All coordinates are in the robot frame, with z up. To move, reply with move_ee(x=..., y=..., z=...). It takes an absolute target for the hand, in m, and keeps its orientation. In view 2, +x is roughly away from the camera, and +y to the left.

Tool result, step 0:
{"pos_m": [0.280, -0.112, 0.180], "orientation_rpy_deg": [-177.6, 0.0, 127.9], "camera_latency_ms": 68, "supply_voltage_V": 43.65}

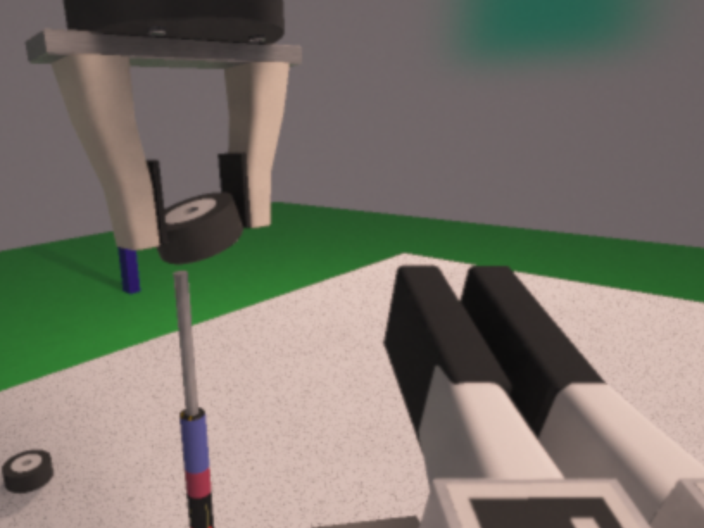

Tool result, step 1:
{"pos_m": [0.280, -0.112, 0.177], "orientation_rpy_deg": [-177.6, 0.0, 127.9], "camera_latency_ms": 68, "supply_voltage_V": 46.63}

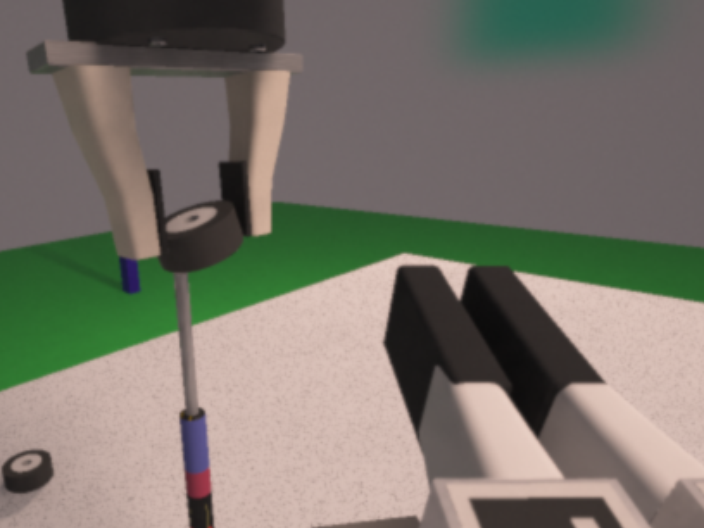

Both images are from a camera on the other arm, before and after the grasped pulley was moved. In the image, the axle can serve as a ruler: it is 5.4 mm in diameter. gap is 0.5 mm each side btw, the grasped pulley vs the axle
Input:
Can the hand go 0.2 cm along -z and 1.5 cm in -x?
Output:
move_ee(x=0.265, y=-0.112, z=0.175)

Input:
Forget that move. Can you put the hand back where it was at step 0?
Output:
move_ee(x=0.280, y=-0.112, z=0.180)
